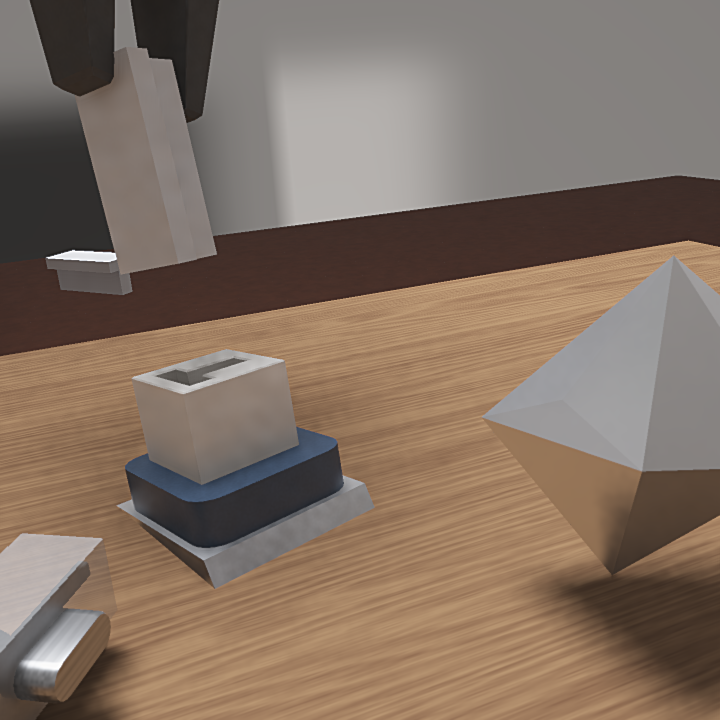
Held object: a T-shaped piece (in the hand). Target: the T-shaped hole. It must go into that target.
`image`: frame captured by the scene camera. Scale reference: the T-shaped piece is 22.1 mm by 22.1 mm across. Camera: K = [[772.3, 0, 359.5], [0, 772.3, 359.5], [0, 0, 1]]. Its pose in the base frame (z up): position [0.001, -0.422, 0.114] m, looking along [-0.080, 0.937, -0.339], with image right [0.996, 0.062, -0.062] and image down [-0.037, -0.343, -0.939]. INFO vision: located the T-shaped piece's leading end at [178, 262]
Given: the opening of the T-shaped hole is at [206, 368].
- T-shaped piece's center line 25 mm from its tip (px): [156, 170]
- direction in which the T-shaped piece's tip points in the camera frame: [0.20, 0.96, 0.18]
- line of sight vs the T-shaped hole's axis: 77°
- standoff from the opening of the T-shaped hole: 30.0 mm
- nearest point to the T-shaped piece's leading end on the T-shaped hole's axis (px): [186, 262]
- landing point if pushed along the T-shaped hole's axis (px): [199, 367]
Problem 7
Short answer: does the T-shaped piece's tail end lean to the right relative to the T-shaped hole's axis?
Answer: no
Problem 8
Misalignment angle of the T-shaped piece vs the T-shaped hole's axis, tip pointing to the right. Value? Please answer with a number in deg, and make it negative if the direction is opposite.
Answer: +2
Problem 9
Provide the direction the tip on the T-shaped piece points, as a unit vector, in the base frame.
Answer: [0.15, -0.15, -0.98]
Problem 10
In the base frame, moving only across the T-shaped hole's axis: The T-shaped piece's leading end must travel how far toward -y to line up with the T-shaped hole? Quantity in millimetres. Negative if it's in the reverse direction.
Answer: +2.0
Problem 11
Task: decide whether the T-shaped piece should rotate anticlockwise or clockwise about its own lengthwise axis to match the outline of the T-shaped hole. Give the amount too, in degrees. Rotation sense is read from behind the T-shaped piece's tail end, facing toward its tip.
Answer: 19° clockwise
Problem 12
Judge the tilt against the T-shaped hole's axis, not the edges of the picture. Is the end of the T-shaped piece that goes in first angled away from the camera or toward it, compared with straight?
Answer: toward
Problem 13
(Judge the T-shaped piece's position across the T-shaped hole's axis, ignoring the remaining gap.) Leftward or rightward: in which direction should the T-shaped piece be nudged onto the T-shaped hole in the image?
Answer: Rightward
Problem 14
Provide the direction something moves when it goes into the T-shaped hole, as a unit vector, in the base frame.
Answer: [0.08, -0.08, -0.99]
